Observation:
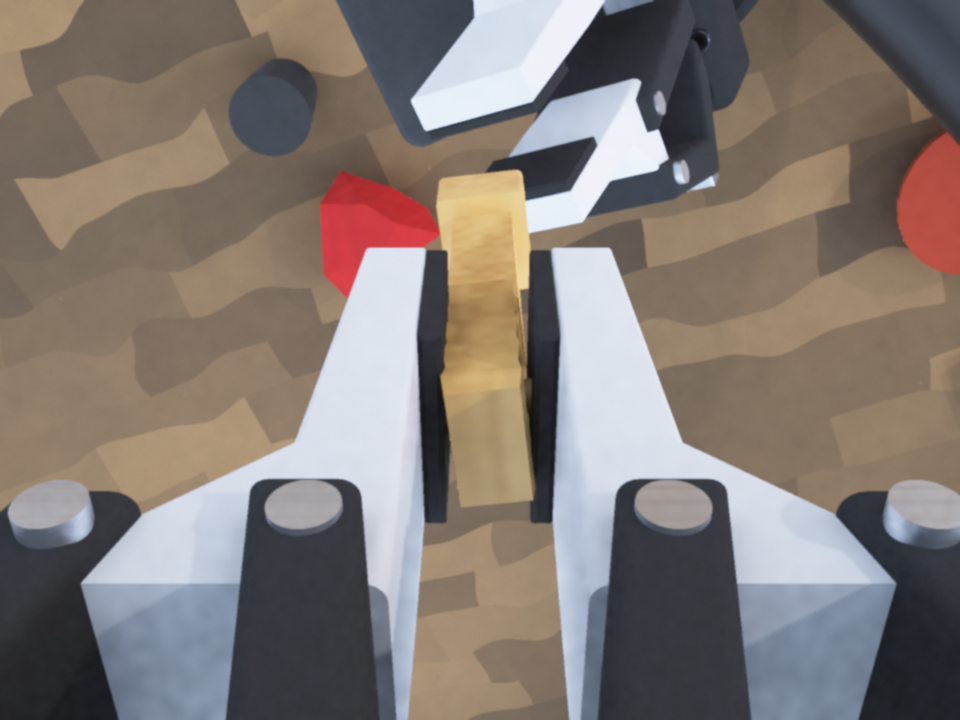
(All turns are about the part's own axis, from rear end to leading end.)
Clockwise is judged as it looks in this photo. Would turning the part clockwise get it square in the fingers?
yes

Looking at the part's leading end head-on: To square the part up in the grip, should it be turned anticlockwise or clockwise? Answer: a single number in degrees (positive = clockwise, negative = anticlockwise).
-7
